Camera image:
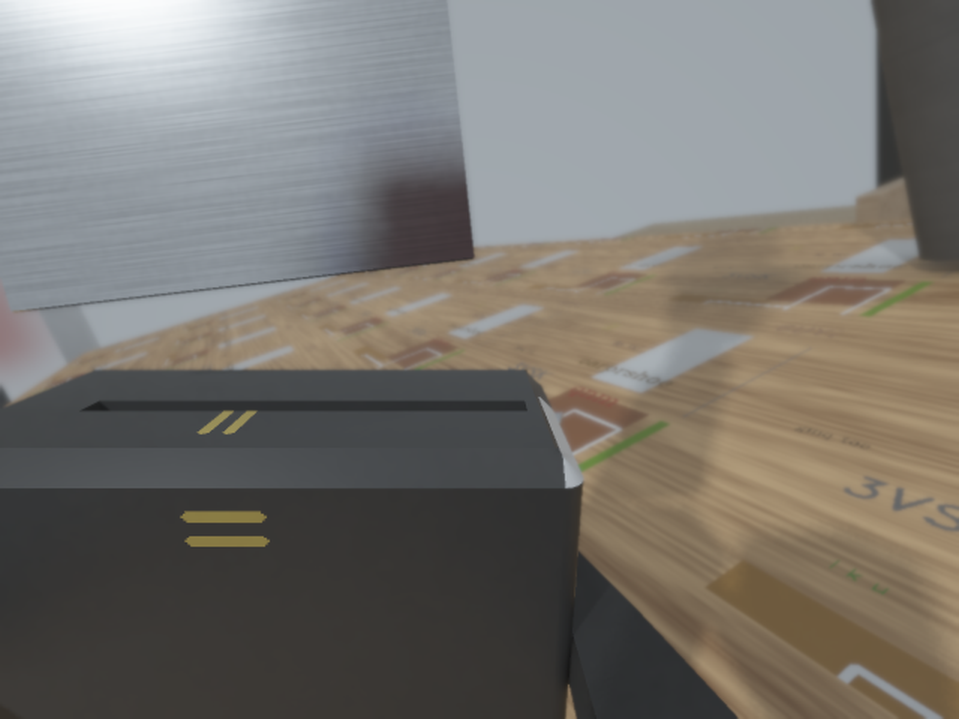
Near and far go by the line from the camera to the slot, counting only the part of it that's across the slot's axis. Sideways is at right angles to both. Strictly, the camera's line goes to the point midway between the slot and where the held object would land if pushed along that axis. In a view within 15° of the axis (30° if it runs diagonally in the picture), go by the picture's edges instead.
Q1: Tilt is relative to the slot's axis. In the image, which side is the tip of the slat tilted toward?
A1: Right
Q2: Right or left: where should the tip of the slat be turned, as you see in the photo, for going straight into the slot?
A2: left
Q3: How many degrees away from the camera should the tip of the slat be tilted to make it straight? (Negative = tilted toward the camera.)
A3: 6°
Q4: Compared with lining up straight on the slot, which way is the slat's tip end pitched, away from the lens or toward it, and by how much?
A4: Toward the lens, 6°
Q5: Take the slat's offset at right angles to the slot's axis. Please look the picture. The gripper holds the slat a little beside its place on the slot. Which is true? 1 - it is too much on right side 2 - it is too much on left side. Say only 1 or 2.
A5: 2
